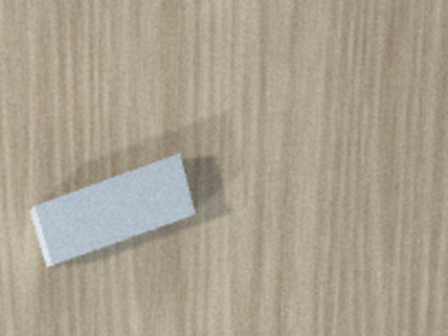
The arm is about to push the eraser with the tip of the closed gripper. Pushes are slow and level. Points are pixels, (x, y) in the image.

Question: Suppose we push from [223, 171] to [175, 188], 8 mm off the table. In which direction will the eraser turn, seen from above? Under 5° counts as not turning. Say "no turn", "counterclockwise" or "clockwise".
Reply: no turn
